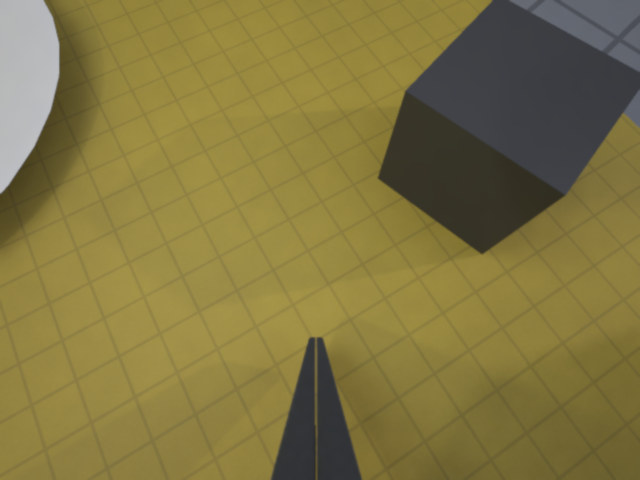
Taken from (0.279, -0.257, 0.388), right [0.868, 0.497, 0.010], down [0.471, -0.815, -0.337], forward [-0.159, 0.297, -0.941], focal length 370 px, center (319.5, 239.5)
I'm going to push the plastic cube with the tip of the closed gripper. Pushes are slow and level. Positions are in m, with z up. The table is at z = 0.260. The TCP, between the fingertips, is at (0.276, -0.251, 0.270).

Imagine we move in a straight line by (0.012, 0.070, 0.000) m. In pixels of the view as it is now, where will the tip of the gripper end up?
(442, 190)

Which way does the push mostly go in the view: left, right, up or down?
up

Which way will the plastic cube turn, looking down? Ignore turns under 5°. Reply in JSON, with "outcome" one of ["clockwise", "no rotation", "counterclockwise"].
{"outcome": "no rotation"}
